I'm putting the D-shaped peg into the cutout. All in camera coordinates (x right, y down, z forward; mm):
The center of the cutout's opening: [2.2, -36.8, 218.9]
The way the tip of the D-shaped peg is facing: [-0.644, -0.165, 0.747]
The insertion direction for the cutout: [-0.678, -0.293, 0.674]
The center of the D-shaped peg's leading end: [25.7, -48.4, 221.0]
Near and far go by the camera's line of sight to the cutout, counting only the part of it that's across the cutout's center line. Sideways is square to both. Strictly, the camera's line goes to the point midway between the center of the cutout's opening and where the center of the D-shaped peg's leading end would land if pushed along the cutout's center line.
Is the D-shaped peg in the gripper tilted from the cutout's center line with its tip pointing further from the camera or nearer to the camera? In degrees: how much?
4° further
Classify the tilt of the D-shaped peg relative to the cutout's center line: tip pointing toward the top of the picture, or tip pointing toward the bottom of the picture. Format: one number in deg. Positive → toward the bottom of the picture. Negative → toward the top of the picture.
+7
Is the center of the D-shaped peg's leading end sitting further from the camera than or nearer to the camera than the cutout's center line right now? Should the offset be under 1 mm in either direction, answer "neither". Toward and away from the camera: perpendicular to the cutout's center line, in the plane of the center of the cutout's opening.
further
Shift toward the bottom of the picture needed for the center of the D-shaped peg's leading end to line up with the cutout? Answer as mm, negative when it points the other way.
+15.7
